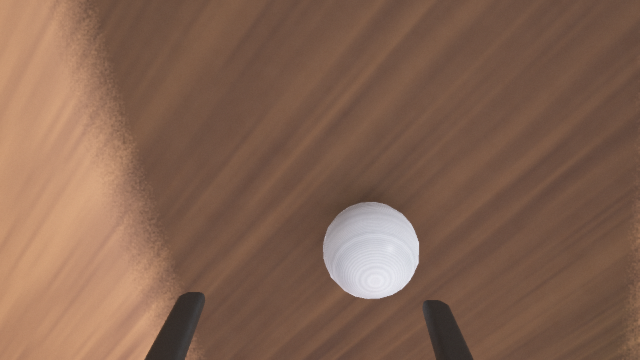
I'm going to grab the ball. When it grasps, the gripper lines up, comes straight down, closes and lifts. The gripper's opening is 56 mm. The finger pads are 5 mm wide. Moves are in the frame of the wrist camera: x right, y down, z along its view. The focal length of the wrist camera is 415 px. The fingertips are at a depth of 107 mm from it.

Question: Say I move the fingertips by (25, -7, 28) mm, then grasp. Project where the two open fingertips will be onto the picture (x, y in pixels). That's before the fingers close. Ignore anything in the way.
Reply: (304, 253) and (477, 259)

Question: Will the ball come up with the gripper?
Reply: Yes
